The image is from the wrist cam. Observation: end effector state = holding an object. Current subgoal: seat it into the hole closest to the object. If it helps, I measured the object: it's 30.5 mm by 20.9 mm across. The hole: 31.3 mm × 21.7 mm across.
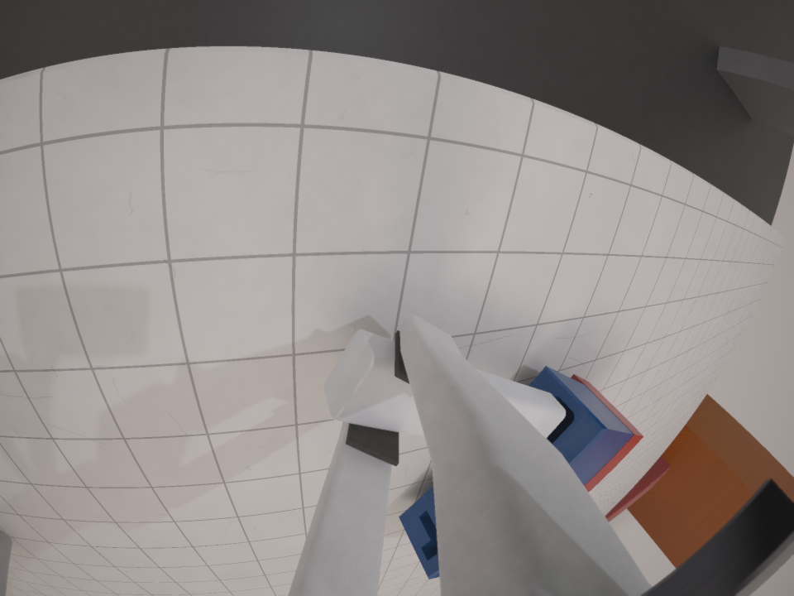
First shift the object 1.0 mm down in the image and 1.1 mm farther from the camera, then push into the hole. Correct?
Not yet. That move goes the wrong way. Tilt the object's rear end 5° closer to the camera, pivoting on its leading end. Move the object 1.0 mm down in the image and 1.1 mm closer to the camera. Then push it straight in.
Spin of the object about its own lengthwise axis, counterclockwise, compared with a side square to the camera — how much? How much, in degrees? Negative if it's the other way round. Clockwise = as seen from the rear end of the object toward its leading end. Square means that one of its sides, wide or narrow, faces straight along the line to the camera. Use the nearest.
-34
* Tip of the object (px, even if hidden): (541, 420)
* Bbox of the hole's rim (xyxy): [521, 392, 577, 455]
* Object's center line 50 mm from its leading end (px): (487, 409)
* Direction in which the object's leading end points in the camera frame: [0.79, 0.34, 0.51]
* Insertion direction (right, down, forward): [0.74, 0.35, 0.57]
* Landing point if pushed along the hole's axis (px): (547, 422)
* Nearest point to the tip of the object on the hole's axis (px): (542, 422)
